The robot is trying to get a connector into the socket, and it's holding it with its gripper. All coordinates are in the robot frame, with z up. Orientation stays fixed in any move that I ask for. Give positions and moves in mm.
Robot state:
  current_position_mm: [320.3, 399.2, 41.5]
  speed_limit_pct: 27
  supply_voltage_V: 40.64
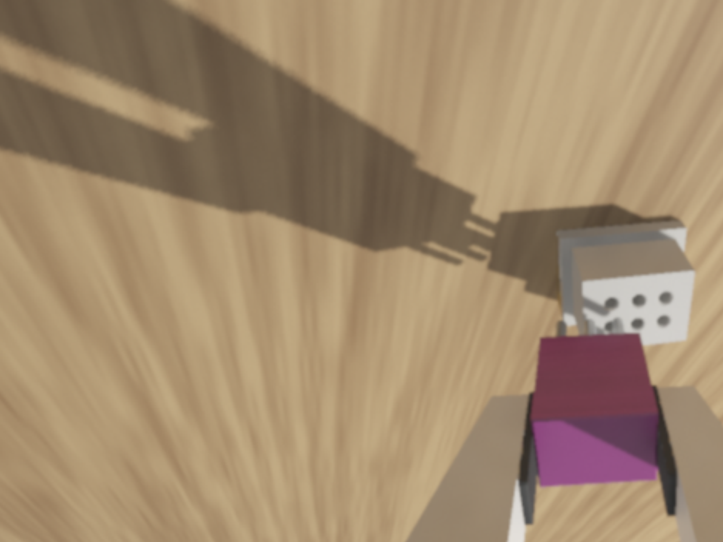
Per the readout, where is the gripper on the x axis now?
320.3 mm
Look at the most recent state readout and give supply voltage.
40.64 V
